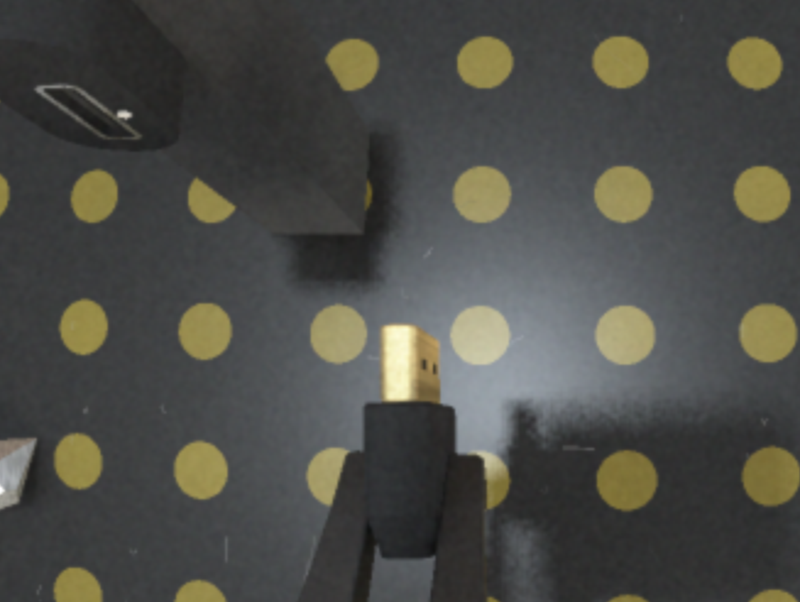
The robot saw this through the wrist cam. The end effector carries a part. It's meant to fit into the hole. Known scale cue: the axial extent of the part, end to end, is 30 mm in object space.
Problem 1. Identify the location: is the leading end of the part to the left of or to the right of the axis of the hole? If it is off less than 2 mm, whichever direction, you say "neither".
Right
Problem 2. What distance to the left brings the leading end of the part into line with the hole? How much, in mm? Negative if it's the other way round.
48.2
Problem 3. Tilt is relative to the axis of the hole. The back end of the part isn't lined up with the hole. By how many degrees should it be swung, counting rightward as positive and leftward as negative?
-2°
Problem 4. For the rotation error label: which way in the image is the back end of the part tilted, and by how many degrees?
Right, 2°
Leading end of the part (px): (411, 333)
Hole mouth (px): (91, 114)
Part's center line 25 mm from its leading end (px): (416, 513)
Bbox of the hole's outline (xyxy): [43, 87, 134, 137]
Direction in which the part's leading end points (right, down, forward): [-0.04, -0.97, 0.22]
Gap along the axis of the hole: 29.3 mm
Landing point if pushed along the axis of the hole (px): (418, 130)
